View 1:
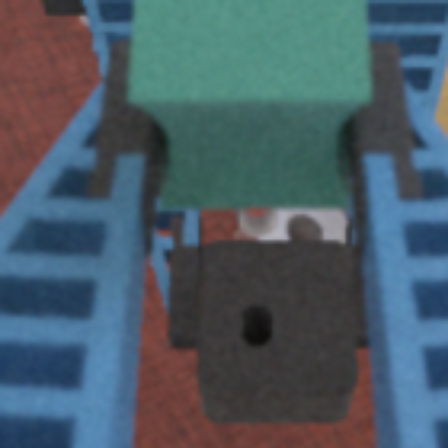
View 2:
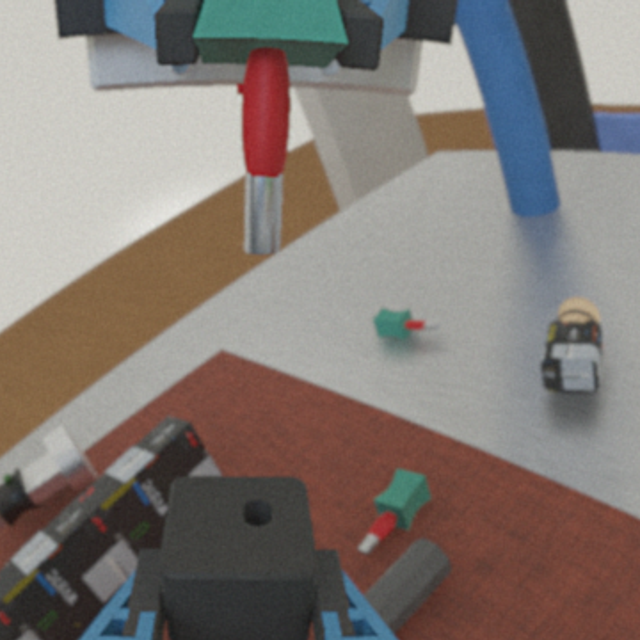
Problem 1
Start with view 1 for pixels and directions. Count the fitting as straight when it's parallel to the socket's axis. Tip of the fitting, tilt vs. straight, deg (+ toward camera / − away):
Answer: -8°
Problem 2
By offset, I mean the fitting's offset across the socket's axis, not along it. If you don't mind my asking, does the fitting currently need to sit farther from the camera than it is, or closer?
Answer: farther
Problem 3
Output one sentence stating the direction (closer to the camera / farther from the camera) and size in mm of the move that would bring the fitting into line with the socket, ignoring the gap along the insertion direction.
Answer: Move it 1.4 mm farther from the camera.
